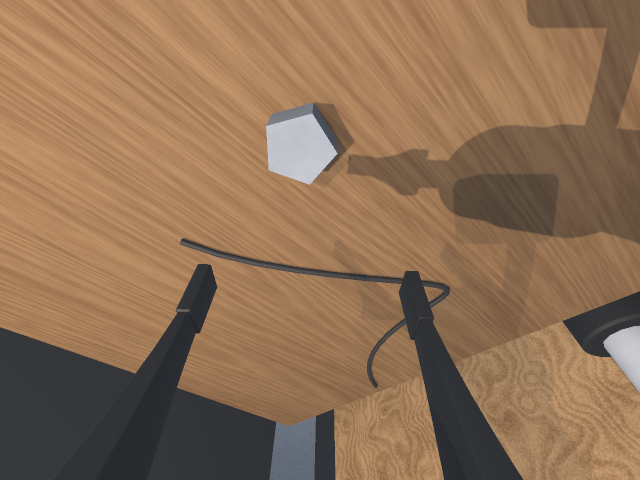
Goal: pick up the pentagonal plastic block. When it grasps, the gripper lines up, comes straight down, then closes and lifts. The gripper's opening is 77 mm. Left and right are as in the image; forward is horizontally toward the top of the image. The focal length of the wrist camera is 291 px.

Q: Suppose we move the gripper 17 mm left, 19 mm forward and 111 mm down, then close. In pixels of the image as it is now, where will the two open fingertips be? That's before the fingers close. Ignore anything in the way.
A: (232, 133) and (347, 137)

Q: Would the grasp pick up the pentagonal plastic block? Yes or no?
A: Yes
